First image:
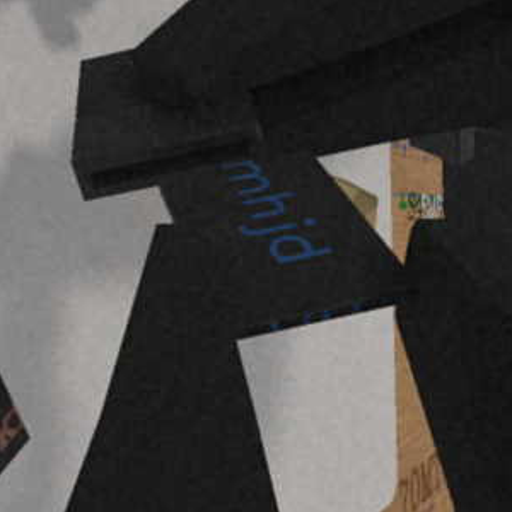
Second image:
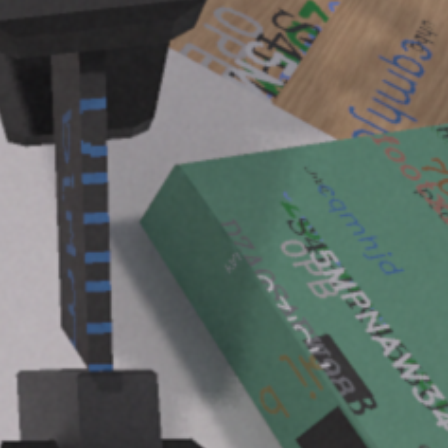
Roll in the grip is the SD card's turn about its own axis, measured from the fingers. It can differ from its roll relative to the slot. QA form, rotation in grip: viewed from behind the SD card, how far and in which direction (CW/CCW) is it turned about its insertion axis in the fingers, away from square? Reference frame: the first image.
4° CCW
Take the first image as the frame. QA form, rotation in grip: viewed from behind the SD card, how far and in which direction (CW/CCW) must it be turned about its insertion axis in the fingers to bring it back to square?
4° CW
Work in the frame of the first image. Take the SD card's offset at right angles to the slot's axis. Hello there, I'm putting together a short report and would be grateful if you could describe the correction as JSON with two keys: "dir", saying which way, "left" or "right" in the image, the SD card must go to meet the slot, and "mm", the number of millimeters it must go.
{"dir": "left", "mm": 10}
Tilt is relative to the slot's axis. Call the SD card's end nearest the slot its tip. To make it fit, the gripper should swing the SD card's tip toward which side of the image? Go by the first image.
Right
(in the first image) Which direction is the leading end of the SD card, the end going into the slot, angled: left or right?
left
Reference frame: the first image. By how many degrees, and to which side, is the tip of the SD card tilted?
11° to the left
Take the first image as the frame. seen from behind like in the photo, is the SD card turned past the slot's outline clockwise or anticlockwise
clockwise
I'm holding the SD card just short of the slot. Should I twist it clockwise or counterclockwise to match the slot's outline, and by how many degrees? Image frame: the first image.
Counterclockwise, 9 degrees.
